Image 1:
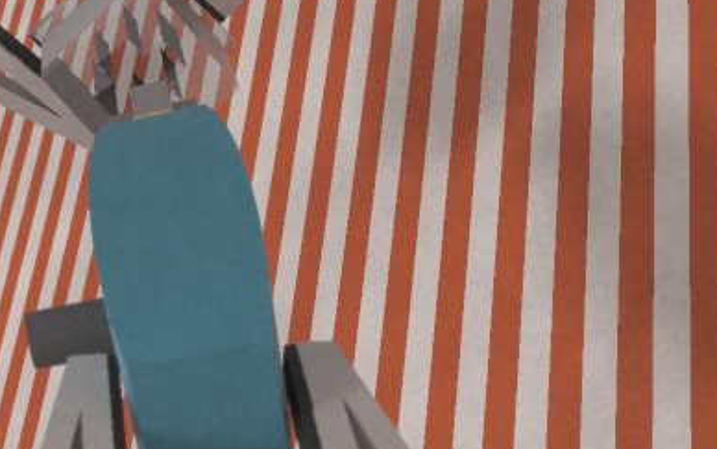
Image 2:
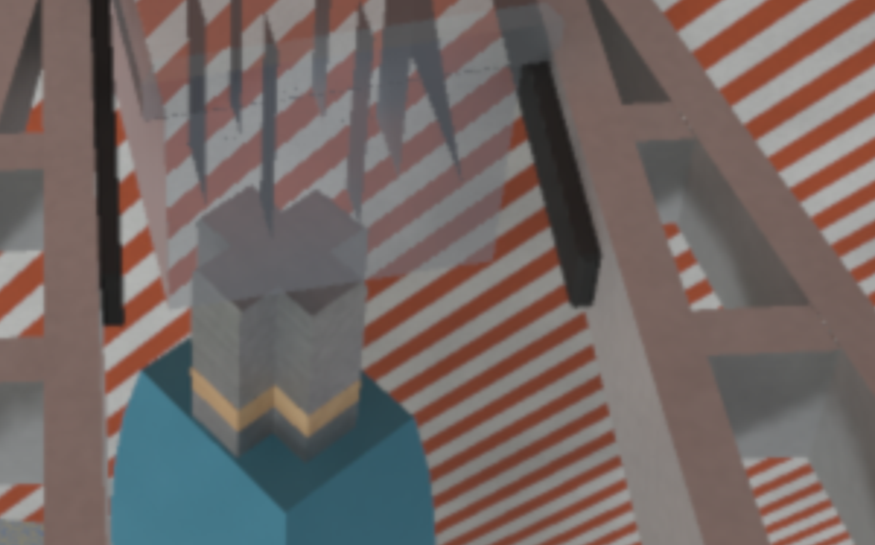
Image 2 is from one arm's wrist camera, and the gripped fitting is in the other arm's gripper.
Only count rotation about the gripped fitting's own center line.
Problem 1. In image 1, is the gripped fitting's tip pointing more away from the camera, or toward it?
Away
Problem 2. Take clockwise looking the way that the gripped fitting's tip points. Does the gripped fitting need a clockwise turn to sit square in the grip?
Yes
